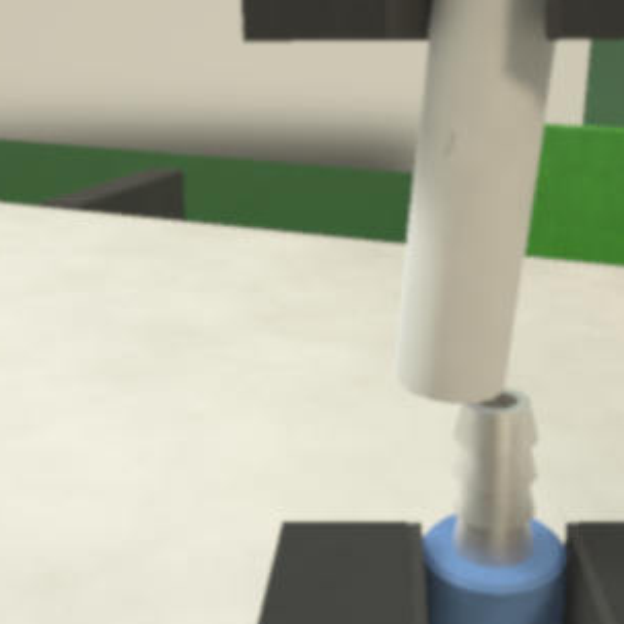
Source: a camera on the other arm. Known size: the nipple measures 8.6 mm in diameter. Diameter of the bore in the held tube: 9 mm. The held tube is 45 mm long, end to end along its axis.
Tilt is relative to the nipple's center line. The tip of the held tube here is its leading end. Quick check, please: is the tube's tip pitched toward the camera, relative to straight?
No

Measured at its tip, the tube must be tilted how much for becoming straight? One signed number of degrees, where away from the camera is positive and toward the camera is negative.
-2°

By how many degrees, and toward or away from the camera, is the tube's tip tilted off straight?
2 degrees, away from the camera.

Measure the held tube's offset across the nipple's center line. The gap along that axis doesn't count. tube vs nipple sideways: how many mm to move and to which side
4.8 mm, right

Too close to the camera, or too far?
Too far.

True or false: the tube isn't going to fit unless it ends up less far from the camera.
True

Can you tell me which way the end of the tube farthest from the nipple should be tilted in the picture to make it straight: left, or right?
Left

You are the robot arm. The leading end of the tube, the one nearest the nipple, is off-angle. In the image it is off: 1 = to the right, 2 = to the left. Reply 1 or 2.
2

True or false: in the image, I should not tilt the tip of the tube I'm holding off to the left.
True
